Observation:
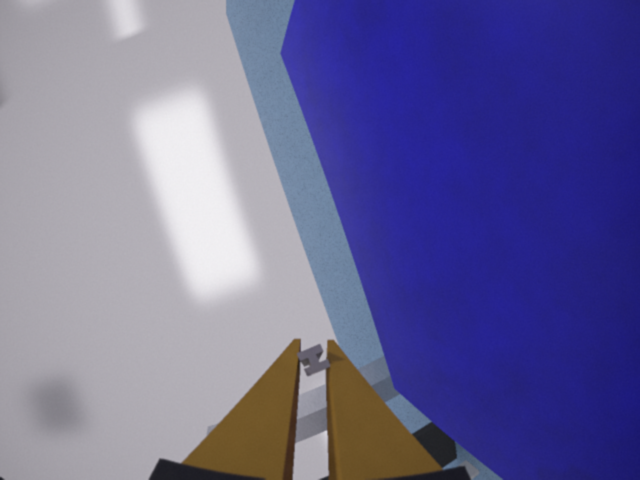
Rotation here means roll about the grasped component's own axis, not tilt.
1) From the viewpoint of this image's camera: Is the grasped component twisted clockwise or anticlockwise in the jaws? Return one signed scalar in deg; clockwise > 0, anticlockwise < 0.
-26

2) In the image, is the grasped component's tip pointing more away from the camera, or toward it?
Away
